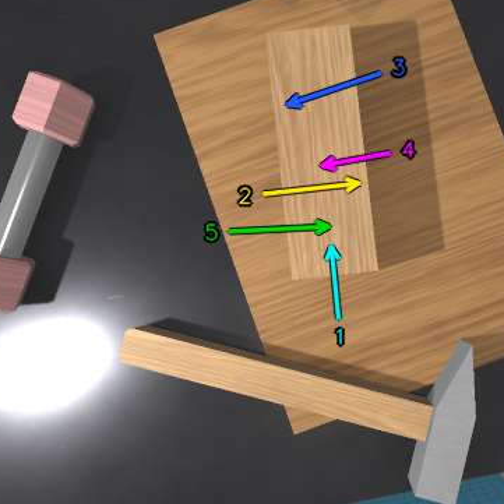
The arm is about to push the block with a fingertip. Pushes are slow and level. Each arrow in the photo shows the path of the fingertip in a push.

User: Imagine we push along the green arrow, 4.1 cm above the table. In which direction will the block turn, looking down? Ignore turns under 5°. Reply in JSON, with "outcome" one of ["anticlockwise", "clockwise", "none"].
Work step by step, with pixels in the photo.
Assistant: The push goes from [230, 231] to [328, 226].
In the photo, it goes mostly right.
The center of mass is at [322, 160]. Projected to the push's height, it's at [321, 154].
The push's line passes below the center of mass.
Pushing right, below the center of mass, turns it counterclockwise.
Answer: {"outcome": "anticlockwise"}
